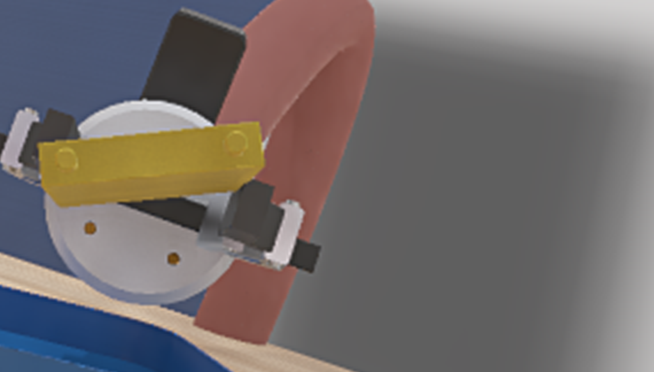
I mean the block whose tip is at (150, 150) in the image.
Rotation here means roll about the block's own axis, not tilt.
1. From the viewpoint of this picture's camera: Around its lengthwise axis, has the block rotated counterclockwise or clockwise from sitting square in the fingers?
Counterclockwise

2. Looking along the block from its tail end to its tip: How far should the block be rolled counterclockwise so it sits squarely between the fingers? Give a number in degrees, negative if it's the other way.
25.3
